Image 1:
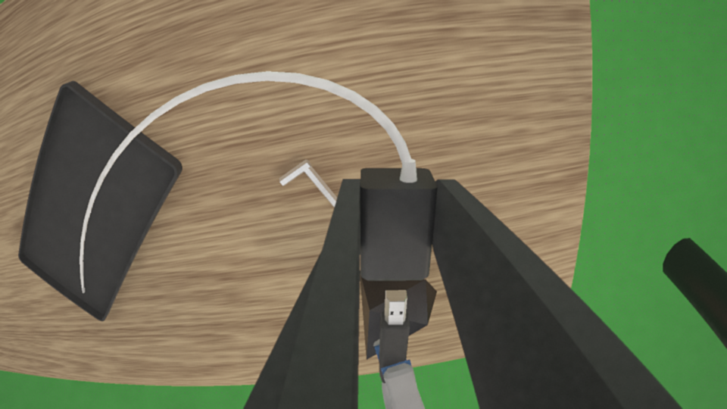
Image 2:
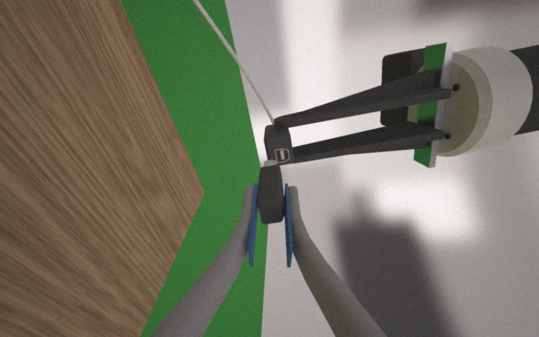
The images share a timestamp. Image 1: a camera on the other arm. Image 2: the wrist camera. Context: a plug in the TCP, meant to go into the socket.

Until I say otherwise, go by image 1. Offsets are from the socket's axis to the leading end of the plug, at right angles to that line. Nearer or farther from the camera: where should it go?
nearer
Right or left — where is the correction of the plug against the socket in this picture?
Right
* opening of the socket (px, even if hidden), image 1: (403, 271)
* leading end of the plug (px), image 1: (396, 295)
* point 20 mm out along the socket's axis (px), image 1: (400, 314)
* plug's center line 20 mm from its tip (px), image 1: (394, 333)
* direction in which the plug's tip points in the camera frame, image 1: [0.00, -0.91, -0.42]
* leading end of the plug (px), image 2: (271, 165)
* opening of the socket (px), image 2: (282, 155)
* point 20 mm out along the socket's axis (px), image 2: (284, 167)
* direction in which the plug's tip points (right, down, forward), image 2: [0.01, -0.42, 0.91]
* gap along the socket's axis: 1.66 cm
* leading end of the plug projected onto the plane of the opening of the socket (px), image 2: (271, 155)
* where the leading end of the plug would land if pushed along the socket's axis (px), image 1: (398, 259)
